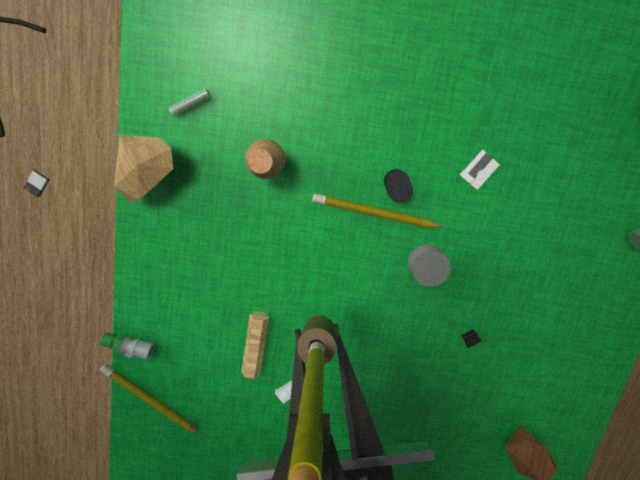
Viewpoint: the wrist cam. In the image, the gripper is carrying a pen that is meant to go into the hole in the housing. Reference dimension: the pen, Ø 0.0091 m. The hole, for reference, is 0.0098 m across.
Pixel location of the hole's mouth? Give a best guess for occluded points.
(316, 347)
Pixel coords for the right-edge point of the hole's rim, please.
(324, 348)
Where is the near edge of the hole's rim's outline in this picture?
(317, 339)
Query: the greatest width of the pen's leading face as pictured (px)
12
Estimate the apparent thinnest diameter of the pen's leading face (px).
12
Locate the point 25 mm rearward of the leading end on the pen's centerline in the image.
(315, 362)
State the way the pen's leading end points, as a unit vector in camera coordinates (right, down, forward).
[0.02, 0.00, 1.00]
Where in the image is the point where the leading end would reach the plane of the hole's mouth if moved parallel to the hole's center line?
(317, 347)
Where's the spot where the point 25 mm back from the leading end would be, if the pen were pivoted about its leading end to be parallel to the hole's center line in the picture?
(314, 363)
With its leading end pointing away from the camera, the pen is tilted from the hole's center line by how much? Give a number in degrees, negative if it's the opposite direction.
1
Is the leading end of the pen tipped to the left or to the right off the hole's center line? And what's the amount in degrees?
1 degree left
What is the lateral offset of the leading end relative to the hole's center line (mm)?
0.6
